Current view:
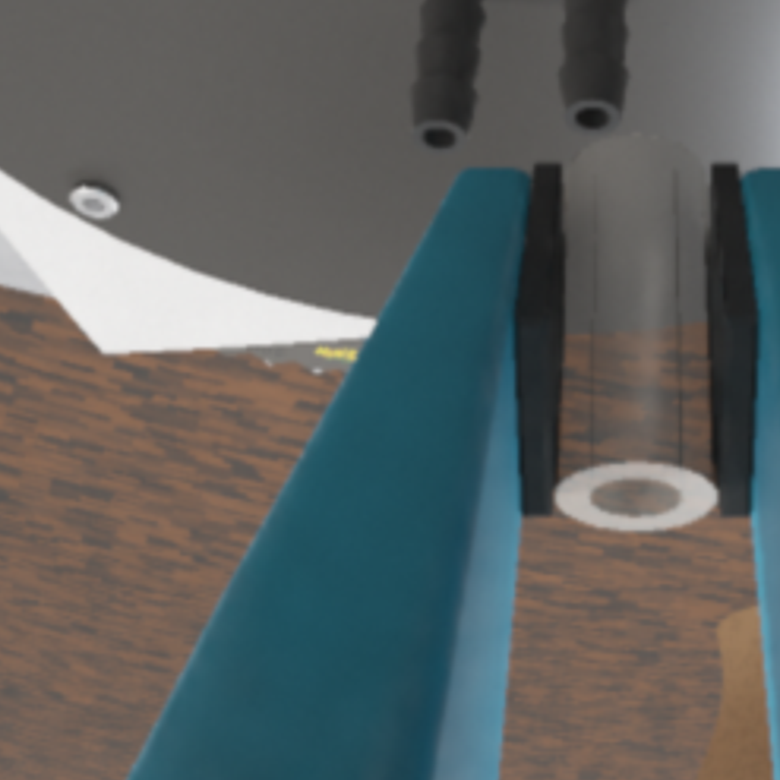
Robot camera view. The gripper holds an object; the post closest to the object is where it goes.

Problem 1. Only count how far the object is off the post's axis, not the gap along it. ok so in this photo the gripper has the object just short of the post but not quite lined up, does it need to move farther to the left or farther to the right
farther to the left
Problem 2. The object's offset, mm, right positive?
4.0 mm
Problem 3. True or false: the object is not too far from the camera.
True
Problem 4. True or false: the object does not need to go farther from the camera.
False
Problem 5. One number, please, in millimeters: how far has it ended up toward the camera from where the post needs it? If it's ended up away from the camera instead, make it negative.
+1.6 mm
